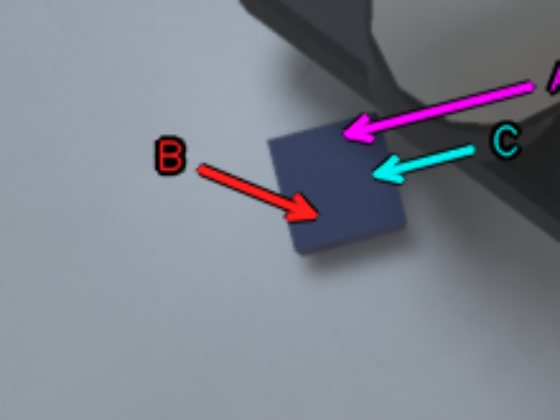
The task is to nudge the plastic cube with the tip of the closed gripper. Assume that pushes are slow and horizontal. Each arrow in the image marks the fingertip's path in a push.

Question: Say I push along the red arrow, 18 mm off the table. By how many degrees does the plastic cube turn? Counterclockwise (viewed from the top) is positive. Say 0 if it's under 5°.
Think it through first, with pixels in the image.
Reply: The push goes from (201, 169) to (312, 214).
In the image, it goes mostly right.
The center of mass is at (338, 186).
The push's line passes below the center of mass.
Pushing right, below the center of mass, turns it counterclockwise.
Answer: 35
